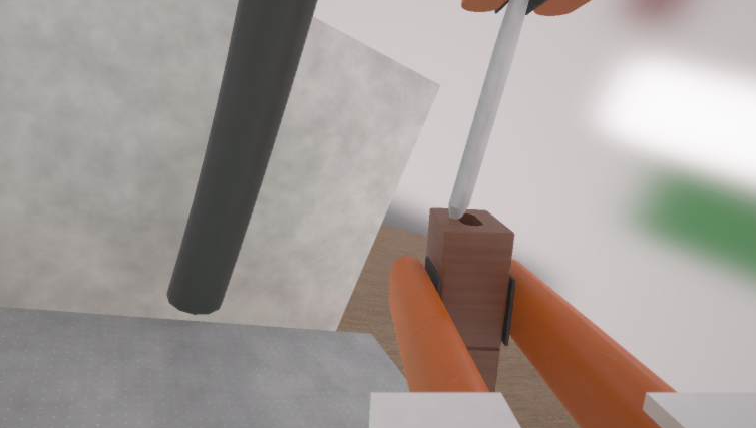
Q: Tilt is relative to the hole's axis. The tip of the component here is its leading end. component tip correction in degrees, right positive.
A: 11
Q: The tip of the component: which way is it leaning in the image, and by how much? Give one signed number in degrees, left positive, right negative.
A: 11°
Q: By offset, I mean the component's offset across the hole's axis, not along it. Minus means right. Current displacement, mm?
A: 4.0 mm
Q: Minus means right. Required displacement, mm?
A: -4.0 mm
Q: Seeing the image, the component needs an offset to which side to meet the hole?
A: The right
